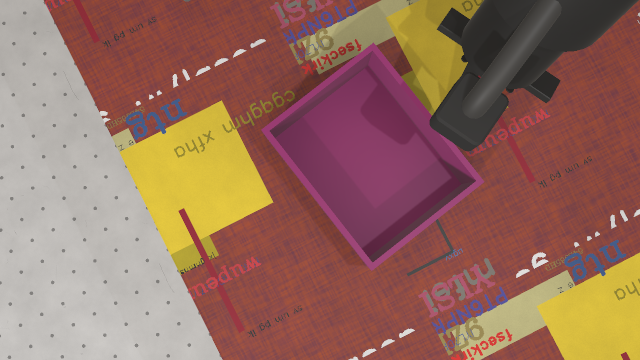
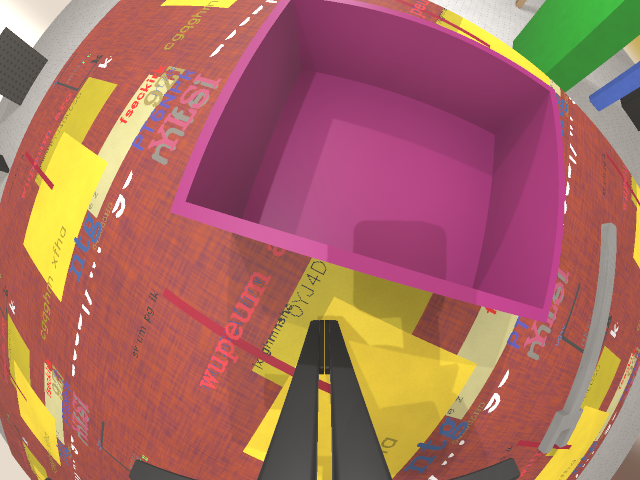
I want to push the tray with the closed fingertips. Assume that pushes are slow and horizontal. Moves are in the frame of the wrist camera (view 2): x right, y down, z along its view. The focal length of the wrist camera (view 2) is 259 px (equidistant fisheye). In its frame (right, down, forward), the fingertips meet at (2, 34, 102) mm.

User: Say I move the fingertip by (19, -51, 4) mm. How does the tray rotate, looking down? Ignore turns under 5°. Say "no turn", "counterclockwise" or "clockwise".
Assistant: no turn
